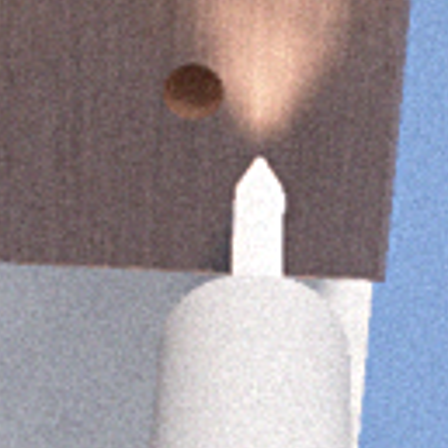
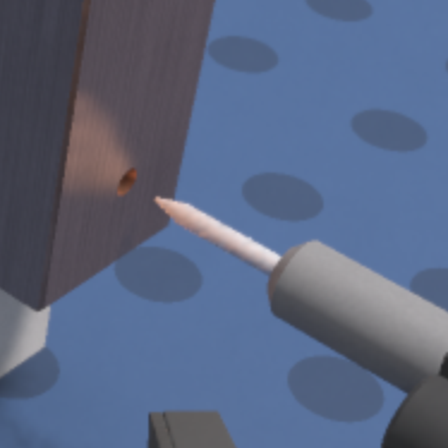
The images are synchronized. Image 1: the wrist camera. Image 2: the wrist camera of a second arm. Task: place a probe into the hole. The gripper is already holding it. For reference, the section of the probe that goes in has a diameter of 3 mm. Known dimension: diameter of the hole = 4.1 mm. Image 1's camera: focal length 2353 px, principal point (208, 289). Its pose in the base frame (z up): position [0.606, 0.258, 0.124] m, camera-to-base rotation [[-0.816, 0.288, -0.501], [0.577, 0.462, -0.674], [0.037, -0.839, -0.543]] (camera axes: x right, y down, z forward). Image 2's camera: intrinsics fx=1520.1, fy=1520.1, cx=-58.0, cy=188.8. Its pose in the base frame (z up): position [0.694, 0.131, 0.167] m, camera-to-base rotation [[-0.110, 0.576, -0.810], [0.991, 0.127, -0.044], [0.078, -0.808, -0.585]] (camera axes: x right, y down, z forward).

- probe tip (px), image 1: (260, 161)
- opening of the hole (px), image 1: (193, 91)
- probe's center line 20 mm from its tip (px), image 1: (254, 327)
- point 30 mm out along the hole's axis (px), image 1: (172, 344)
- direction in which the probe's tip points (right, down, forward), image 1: [0.03, -0.54, 0.84]
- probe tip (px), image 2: (155, 198)
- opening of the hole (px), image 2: (127, 181)
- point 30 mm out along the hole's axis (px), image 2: (317, 290)
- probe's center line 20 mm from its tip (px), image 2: (278, 268)
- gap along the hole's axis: 2.1 mm
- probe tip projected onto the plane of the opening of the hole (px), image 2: (143, 191)
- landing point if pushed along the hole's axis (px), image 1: (260, 145)
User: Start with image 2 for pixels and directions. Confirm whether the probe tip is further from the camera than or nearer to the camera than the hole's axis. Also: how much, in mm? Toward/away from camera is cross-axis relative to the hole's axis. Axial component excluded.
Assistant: 6.0 mm further
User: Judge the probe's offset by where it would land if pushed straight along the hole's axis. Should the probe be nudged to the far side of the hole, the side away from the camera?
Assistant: No
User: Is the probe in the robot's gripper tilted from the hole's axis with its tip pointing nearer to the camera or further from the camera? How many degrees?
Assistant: 0.0°
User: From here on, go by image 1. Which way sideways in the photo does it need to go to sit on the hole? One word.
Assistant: left
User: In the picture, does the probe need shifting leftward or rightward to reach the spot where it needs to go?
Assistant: It needs shifting leftward.
